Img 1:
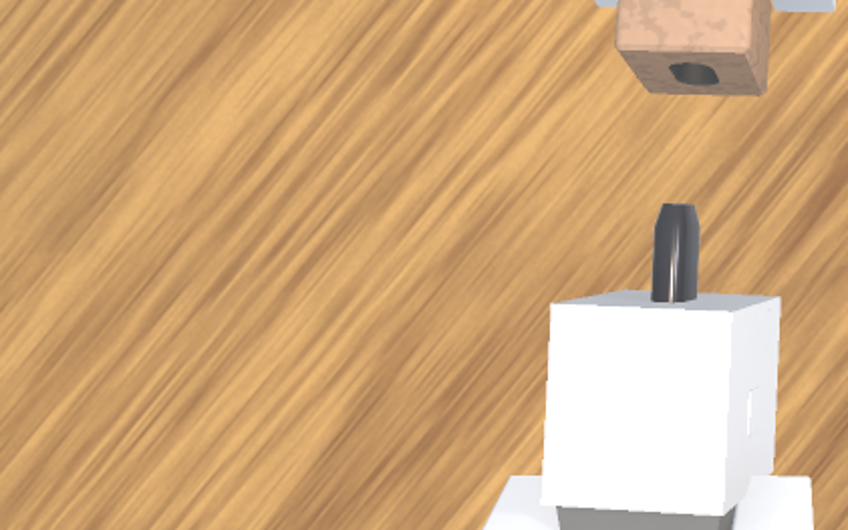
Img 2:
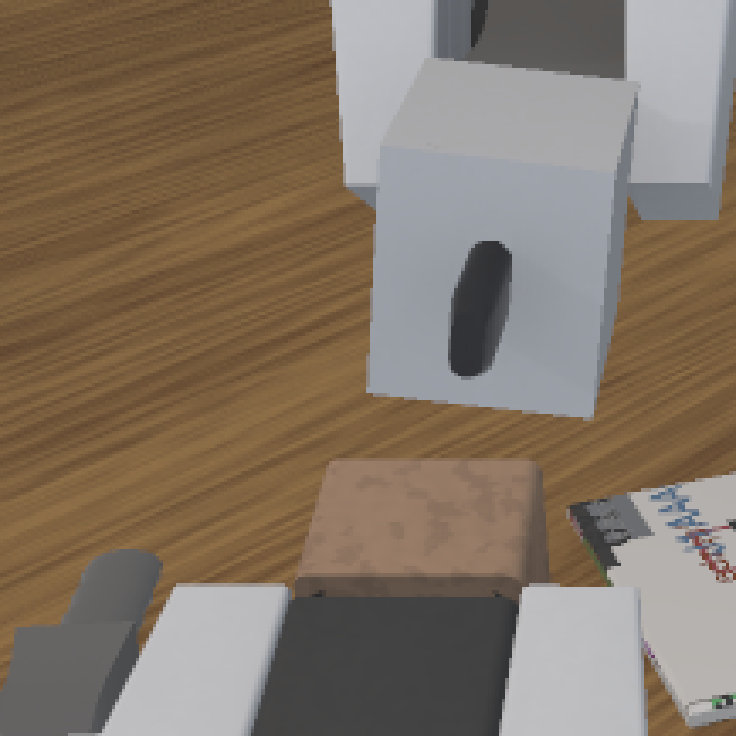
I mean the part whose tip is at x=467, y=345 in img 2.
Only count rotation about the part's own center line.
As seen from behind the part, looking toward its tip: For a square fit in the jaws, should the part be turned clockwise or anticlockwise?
Clockwise

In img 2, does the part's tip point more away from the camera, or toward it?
Toward

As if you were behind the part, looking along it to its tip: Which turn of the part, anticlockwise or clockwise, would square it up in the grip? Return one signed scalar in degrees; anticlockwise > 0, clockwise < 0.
-7
